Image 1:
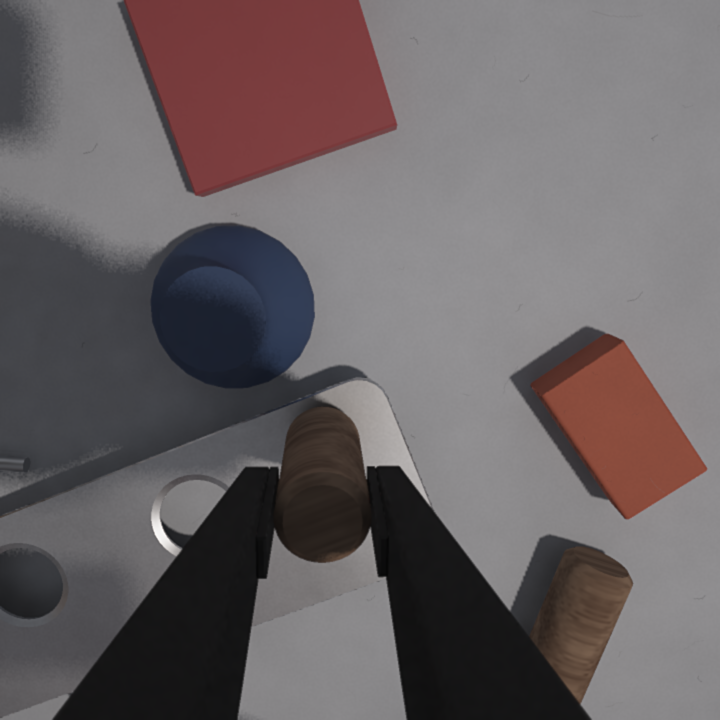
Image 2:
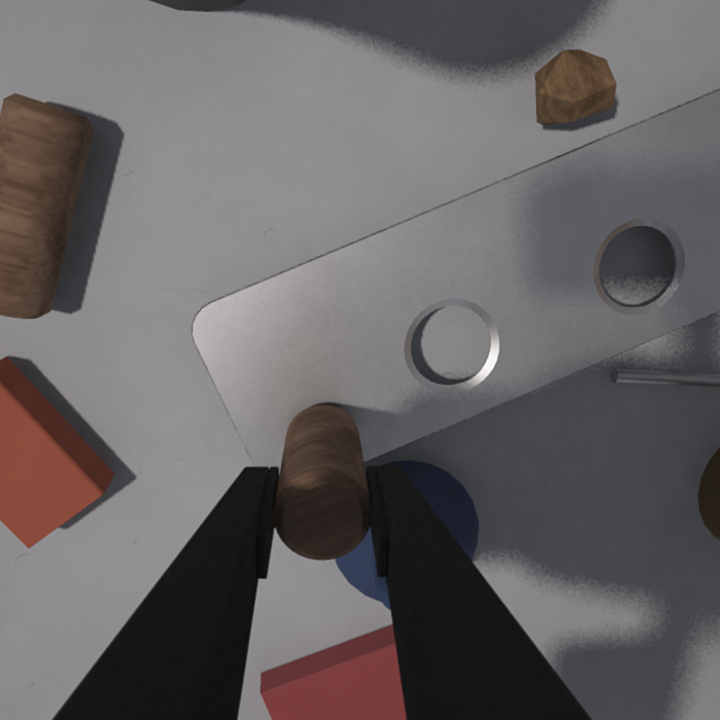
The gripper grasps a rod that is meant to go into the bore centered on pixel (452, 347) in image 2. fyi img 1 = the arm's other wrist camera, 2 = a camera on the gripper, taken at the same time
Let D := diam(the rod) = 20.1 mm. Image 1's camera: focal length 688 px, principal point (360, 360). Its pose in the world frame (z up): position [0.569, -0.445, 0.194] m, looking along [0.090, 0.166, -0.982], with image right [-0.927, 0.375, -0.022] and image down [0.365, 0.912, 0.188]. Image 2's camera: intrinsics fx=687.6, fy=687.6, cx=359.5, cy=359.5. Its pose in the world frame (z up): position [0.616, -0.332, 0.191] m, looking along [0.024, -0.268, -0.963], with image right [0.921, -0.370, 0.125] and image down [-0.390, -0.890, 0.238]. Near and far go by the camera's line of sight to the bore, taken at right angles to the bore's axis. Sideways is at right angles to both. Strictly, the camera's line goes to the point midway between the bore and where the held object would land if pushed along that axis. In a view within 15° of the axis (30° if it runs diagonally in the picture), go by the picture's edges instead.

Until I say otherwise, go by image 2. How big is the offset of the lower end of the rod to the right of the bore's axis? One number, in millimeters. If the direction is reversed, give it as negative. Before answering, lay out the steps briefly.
Tip at (322, 438), bore at (452, 347)
Gap along the axis ≈ 1.7 mm
Pushed straight in, it lands at (322, 435)
Its miss has a component of 156.6 px to the left
Scale that way ≈ 3.64 px/mm
Offset = 156.6 / 3.64 = 43.0 mm
Answer: -43.0

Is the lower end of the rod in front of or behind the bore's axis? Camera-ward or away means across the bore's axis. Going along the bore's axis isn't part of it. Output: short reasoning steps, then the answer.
Image 2: tip at (322, 438), bore at (452, 347)
Image 1: tip at (322, 439), bore at (198, 519)
Let g be the gap along the axis, d the offset away from image 2's camera, and s the offset to the right in image 2
s ≈ -43.0 mm
In image 2 it looks -10.0 mm out along the axis: 0.33 g + 0.89 d + 0.32 s = -10.0
In image 1 it looks -34.0 mm out along the axis: 0.46 g - 0.43 d + 0.78 s = -34.0
Solving: g = 2.2 mm, d = 3.4 mm
Answer: Behind

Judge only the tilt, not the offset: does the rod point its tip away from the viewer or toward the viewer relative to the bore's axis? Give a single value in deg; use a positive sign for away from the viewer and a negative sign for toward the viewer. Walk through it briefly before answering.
Tip at (322, 438)
50 mm back along its center line: (322, 518)
If it were straight, that would be at (340, 523)
The difference has a component of 13.4 px toward the viewer
At about 4.52 px/mm, that's 13.4 / 4.52 = 3.0 mm
Its back end leans asin(3.0 / 50) = 3° that way, so its tip points away from the viewer
Answer: 3

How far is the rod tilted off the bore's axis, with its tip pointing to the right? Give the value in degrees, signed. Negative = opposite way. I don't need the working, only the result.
3
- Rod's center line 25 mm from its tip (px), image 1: (322, 474)
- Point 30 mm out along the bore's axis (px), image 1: (166, 570)
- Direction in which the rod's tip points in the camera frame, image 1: [-0.05, -0.21, 0.98]
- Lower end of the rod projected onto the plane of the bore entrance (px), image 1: (323, 438)
